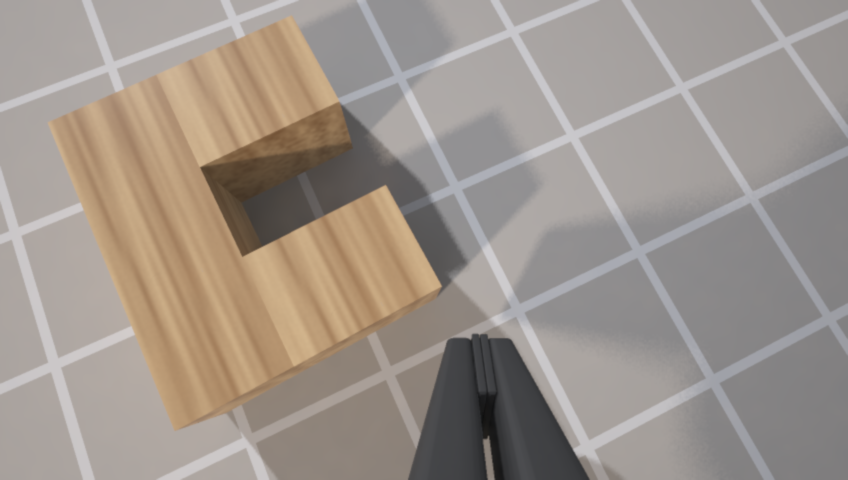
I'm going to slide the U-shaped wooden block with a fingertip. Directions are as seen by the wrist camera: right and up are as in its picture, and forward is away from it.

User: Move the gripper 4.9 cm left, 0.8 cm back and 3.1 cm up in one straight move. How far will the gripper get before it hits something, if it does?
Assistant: About 1.3 cm
